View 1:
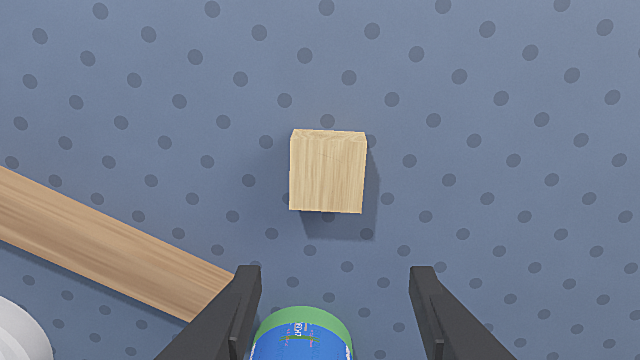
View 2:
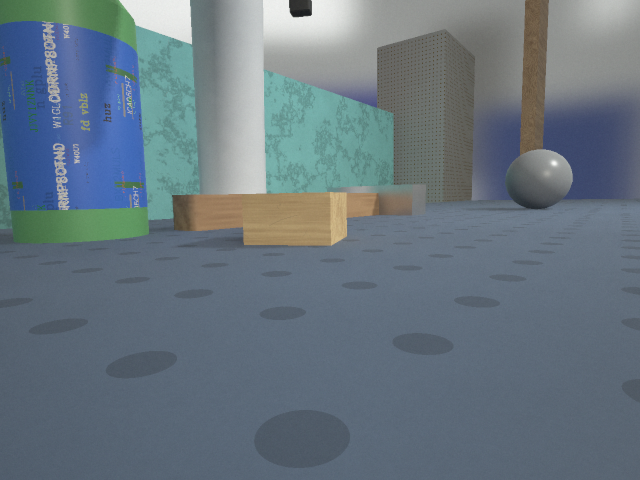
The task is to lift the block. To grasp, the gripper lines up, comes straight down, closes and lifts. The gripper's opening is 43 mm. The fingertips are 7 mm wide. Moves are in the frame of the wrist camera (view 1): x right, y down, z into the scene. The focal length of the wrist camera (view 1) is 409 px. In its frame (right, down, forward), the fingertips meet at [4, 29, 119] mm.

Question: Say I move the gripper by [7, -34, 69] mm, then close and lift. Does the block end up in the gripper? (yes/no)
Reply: no
